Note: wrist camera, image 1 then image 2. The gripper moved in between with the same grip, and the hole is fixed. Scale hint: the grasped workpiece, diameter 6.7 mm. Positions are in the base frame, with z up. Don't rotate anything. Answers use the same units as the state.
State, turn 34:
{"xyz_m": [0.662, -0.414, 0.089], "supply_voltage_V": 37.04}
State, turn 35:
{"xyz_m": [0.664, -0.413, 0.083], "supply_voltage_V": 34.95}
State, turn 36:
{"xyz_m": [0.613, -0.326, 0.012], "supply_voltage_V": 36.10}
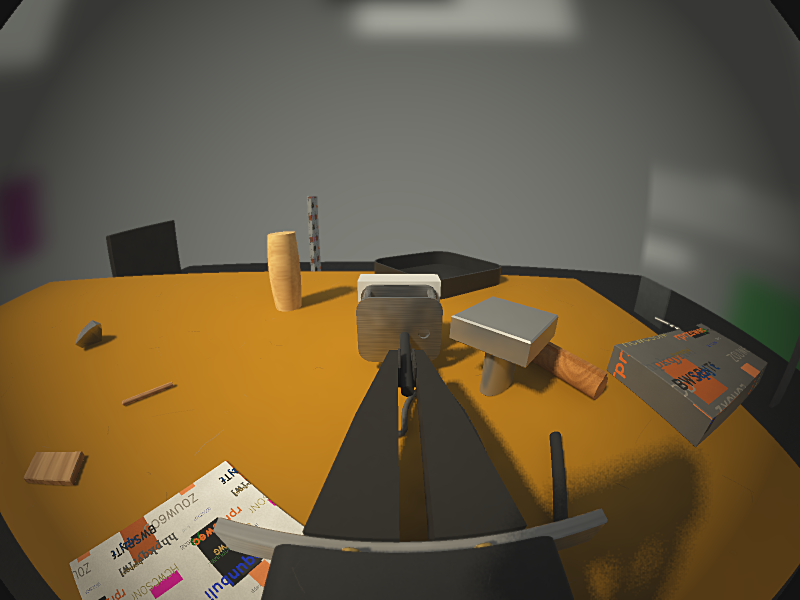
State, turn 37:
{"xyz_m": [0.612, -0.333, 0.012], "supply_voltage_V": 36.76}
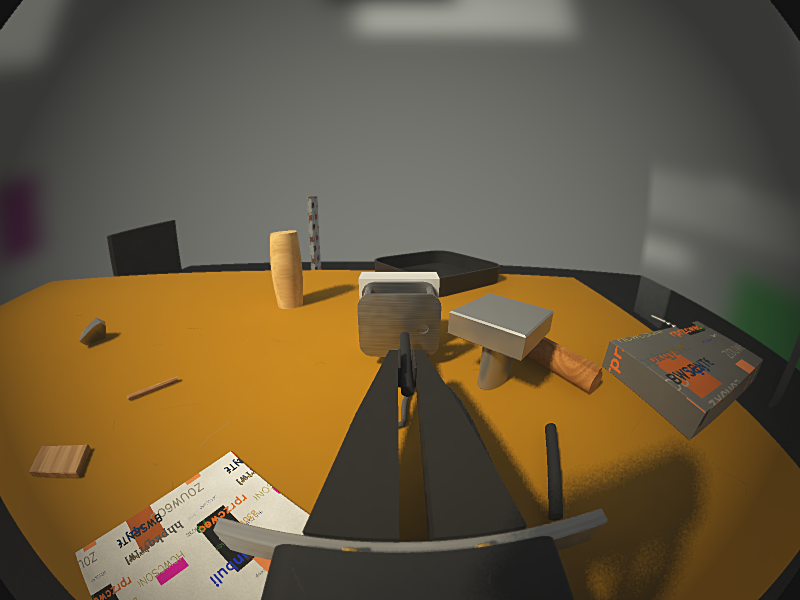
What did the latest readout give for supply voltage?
36.76 V

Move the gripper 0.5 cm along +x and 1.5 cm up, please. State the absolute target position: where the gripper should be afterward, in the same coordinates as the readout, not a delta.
[0.617, -0.333, 0.027]
